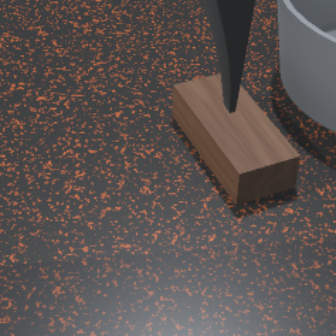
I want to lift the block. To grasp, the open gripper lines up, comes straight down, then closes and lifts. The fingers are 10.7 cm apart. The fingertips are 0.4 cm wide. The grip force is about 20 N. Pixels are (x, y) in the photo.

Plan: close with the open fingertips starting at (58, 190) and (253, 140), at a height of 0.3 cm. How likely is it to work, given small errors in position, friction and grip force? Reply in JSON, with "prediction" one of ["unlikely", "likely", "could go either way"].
{"prediction": "unlikely"}
